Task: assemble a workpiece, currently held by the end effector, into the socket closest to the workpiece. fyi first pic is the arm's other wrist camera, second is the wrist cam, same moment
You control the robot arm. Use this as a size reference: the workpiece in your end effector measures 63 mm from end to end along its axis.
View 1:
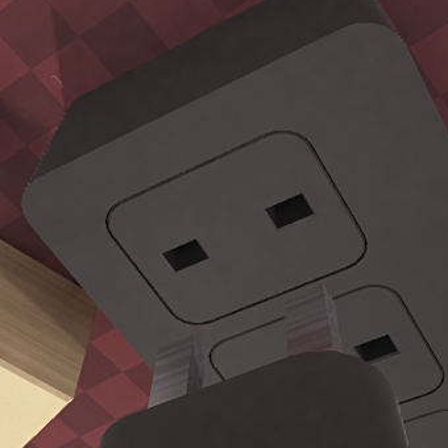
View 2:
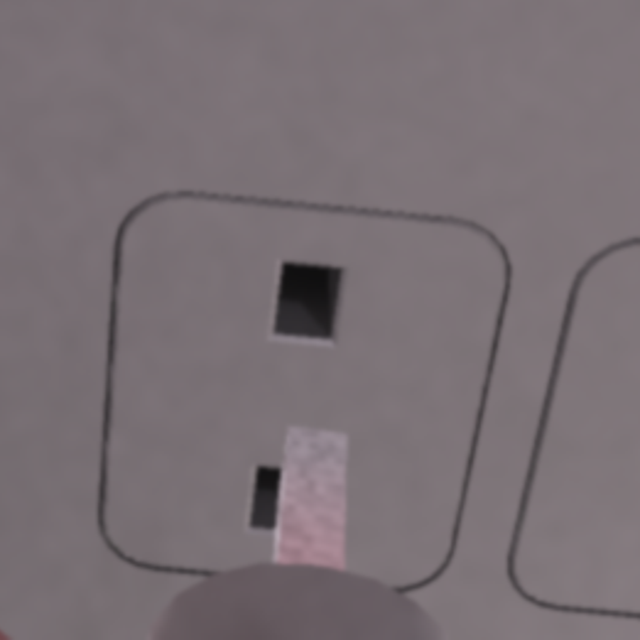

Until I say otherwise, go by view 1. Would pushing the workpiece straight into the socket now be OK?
No. Tilt the workpiece's rear end 3° away from the camera, pivoting on its leading end. Shift the workpiece 0.0012 m left and 0.0007 m away from the camera. Then slide it straight in.
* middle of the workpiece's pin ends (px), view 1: (244, 323)
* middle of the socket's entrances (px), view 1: (236, 235)
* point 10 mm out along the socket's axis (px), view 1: (236, 275)
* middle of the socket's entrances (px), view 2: (293, 407)
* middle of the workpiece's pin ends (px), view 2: (295, 578)
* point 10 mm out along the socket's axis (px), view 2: (293, 487)
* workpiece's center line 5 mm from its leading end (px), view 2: (291, 634)
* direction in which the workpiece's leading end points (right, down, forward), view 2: [0.09, -0.39, 0.92]
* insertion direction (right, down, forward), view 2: [0.04, -0.40, 0.92]
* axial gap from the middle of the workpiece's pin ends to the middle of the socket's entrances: 0.0209 m
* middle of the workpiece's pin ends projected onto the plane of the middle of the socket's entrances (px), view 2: (294, 394)
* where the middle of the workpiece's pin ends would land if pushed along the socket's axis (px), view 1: (242, 232)
